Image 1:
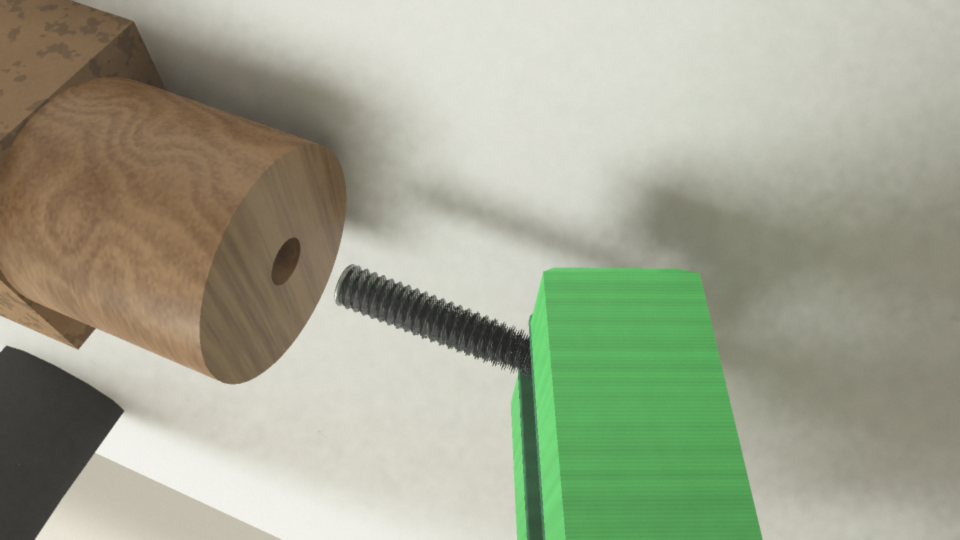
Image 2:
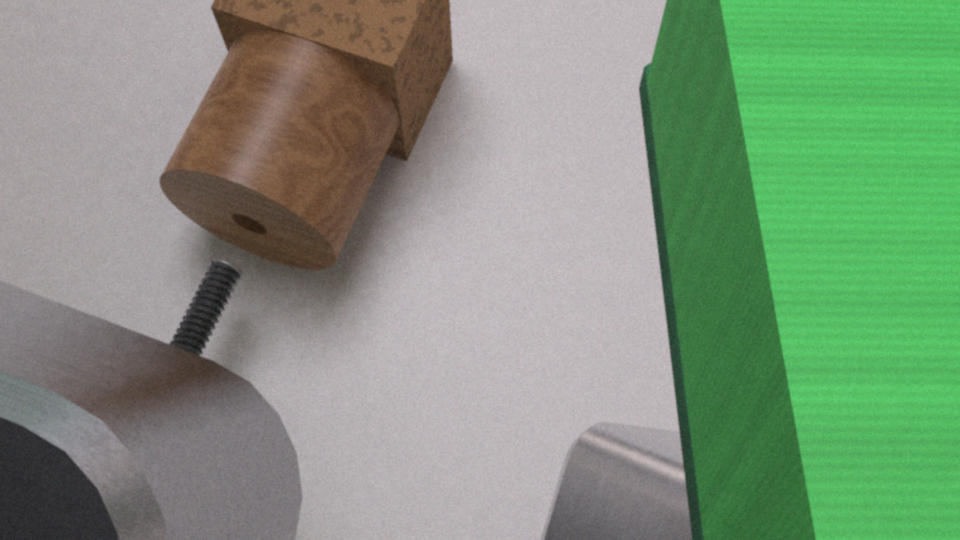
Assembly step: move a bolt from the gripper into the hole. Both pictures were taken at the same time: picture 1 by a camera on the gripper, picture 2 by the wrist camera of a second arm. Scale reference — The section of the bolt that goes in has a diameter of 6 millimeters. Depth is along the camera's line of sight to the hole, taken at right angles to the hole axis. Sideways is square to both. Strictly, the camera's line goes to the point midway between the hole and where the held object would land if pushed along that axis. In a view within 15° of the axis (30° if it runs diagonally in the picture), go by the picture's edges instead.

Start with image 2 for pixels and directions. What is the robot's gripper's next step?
It's lined up and straight, so push it straight in.
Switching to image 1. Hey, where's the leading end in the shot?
(344, 283)
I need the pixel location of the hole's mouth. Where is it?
(286, 261)
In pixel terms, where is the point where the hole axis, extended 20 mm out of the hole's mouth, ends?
(422, 314)
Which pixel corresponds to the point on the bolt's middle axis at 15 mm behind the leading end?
(448, 324)
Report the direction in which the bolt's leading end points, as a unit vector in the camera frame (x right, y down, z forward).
[-0.93, -0.34, 0.16]
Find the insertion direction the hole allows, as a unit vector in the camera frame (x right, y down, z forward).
[-0.93, -0.34, 0.17]
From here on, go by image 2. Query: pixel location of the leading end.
(227, 266)
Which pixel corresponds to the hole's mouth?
(249, 224)
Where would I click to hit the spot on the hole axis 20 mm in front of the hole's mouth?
(199, 323)
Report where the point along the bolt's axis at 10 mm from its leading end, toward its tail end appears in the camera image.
(202, 316)
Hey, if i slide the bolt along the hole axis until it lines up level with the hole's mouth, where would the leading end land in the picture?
(249, 224)
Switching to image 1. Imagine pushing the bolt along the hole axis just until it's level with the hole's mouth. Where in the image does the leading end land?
(286, 261)
